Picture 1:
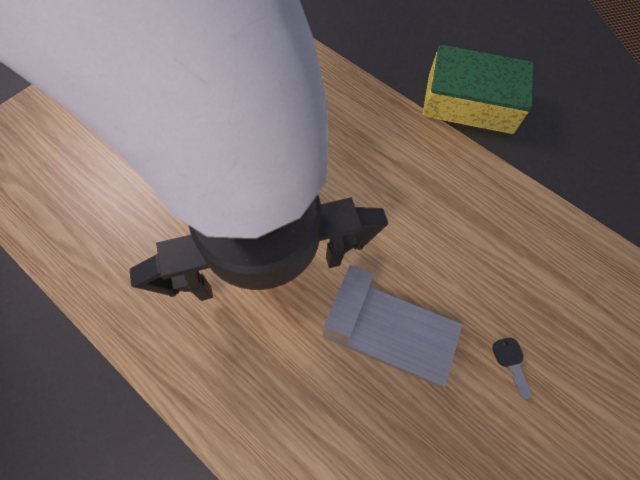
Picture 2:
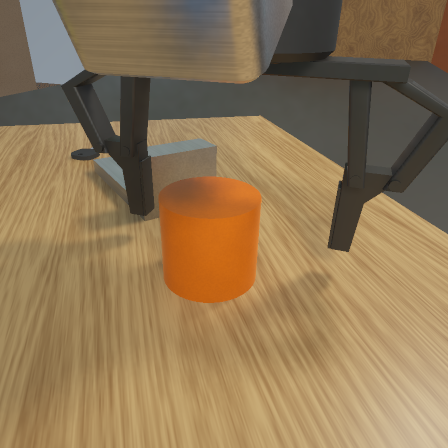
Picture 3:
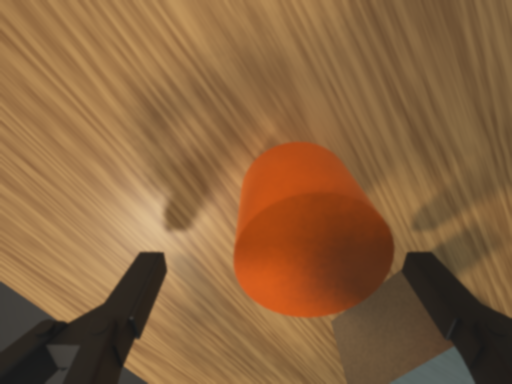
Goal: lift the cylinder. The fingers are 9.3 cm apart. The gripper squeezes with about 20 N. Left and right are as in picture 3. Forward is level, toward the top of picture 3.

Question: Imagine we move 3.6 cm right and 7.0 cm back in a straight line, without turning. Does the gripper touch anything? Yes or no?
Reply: Yes
